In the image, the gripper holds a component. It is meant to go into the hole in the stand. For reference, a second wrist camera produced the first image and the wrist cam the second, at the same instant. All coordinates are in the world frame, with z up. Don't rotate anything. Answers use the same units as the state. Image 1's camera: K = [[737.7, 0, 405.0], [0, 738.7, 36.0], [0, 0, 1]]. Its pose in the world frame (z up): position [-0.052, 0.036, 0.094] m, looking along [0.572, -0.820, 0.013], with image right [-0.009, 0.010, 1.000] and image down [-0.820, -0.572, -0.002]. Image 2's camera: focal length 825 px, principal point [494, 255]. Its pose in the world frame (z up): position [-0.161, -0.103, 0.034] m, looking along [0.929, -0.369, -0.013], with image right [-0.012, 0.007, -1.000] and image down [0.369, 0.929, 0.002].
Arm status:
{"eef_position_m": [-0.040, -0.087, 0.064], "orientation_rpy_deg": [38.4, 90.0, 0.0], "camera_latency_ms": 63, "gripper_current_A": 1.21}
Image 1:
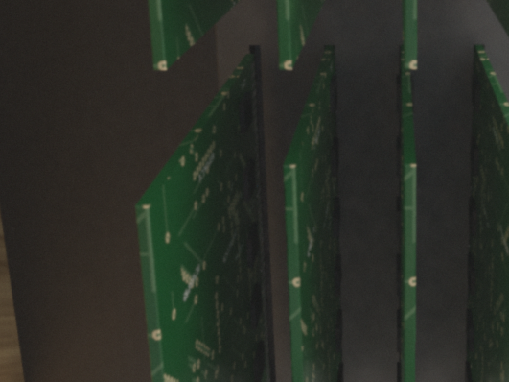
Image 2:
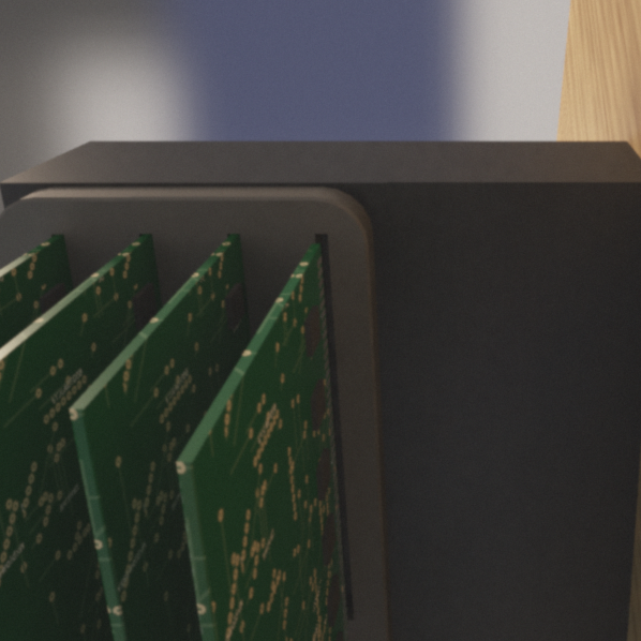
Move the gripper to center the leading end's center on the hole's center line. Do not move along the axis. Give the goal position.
[-0.040, -0.087, 0.064]
